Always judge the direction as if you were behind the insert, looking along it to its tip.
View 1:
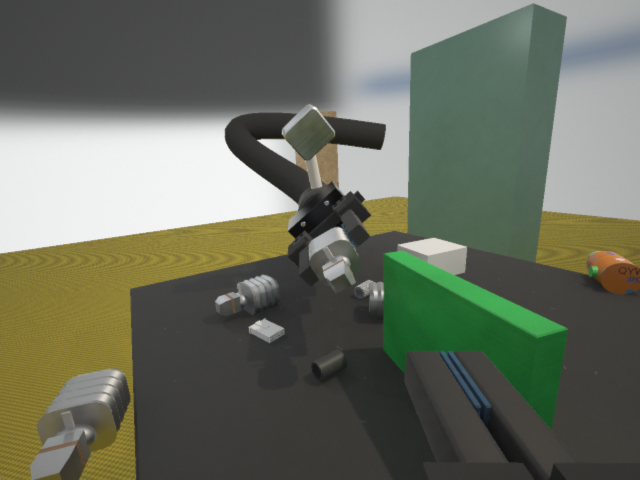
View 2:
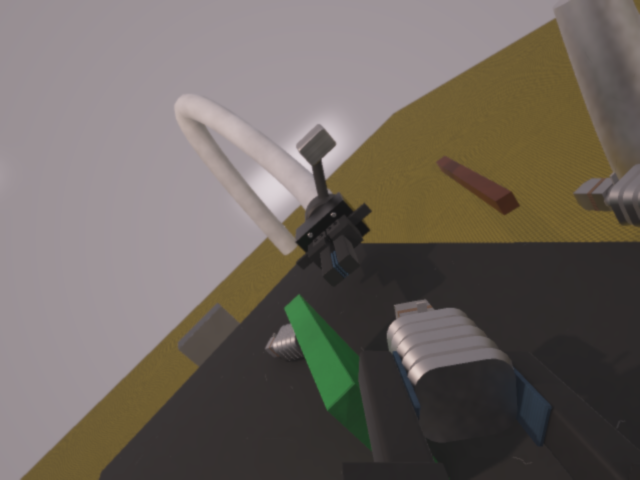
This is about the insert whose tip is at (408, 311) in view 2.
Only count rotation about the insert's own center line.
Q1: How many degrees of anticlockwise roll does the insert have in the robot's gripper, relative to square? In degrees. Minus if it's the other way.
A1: +11
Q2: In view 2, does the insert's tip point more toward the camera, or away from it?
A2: away
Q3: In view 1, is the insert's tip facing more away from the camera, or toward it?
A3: toward
